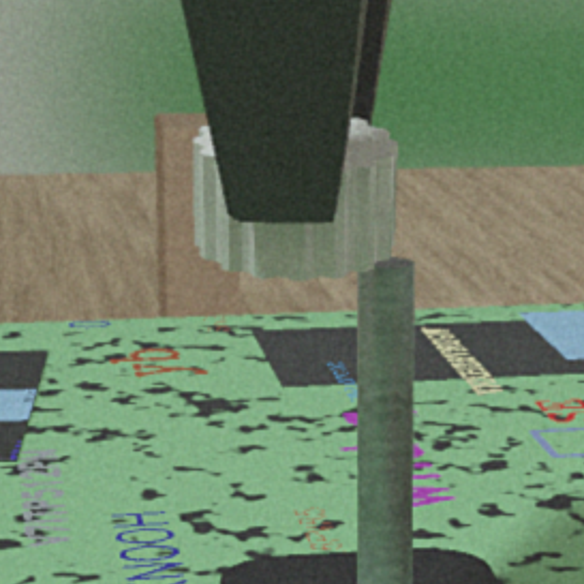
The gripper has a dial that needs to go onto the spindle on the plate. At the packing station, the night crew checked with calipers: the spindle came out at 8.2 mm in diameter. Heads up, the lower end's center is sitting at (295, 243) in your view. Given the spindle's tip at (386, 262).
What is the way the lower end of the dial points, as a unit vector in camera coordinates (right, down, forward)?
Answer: [-0.08, 0.91, 0.41]
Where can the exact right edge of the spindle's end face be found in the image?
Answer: (414, 262)
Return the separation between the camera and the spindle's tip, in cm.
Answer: 31.2 cm
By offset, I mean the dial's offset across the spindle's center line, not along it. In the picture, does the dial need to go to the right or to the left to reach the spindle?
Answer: It needs to go to the right.
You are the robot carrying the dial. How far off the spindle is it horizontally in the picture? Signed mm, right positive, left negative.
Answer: -12.8 mm
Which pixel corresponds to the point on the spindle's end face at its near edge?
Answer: (386, 268)
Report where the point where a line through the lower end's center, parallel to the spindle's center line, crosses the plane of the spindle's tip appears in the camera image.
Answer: (295, 261)
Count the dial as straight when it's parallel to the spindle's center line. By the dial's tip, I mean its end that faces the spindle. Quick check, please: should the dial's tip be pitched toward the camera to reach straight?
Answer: Yes
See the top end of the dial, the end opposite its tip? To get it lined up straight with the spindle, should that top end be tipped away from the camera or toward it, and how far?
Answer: Away from the camera, 10 degrees.
